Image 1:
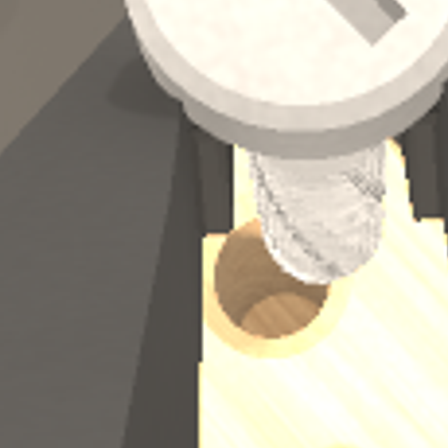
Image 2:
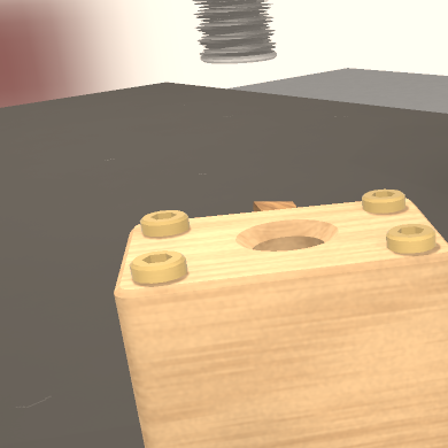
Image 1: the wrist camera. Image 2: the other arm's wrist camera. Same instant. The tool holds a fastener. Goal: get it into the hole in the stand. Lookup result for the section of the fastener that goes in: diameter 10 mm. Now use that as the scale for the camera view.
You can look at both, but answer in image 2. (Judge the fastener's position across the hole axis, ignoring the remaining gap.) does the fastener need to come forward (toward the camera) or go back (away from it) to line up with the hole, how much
back, 3.4 mm
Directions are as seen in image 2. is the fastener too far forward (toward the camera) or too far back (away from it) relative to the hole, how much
too far forward, 3.4 mm
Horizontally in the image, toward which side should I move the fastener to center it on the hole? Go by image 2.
The right.
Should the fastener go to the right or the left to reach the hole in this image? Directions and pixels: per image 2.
The right
